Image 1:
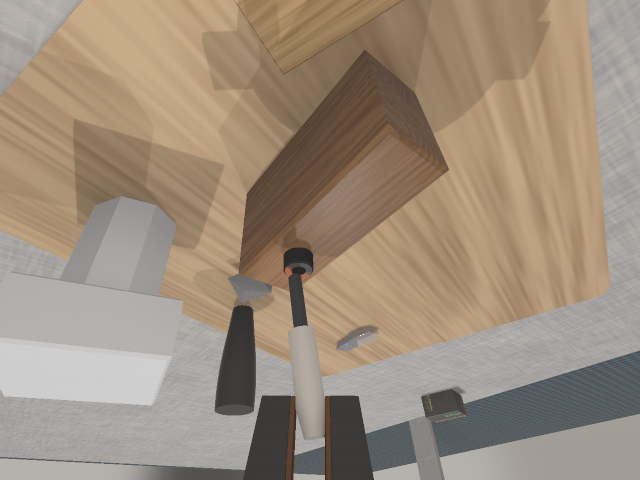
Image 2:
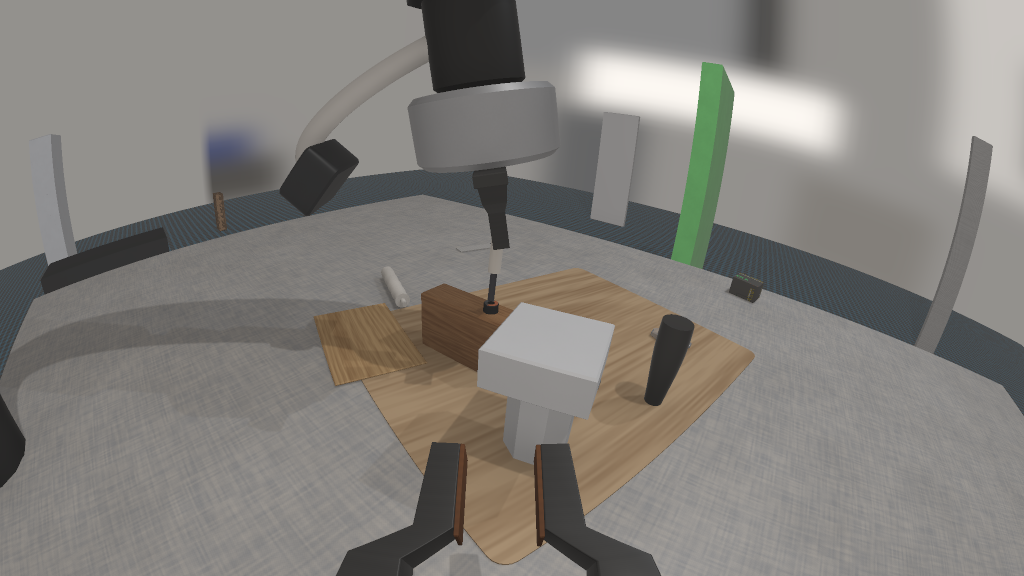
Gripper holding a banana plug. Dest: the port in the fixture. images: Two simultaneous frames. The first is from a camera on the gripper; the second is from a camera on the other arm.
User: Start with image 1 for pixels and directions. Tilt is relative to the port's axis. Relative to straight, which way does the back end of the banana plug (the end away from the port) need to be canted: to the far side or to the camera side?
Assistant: Camera side

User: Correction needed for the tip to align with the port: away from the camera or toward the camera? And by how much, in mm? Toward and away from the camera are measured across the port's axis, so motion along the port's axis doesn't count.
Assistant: 0 mm

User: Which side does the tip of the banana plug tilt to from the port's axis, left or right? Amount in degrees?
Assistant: left, 5 degrees

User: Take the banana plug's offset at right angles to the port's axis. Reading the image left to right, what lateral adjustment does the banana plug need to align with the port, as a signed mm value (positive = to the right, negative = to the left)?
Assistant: +1 mm

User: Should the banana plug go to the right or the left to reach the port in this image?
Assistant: The right

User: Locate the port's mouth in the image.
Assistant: (298, 270)

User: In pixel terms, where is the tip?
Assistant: (294, 276)

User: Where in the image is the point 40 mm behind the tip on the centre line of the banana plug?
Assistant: (312, 418)

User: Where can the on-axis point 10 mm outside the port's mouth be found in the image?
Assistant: (299, 299)

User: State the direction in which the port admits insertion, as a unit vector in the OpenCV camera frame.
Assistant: [-0.06, -0.77, 0.64]

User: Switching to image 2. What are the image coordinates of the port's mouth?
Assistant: (491, 302)

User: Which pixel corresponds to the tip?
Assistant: (490, 300)

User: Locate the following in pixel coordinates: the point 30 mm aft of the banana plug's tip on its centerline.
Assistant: (496, 252)

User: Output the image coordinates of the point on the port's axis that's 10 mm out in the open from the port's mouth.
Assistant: (492, 287)

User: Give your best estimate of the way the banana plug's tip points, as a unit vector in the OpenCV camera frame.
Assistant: [-0.12, 0.94, 0.32]

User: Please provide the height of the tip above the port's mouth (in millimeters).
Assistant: 2 mm

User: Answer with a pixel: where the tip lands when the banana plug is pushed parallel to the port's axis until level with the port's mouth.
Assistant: (490, 303)

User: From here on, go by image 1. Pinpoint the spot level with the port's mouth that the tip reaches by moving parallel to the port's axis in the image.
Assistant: (294, 270)

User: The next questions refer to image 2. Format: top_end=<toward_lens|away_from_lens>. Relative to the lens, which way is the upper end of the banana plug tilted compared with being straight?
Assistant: top_end=away_from_lens
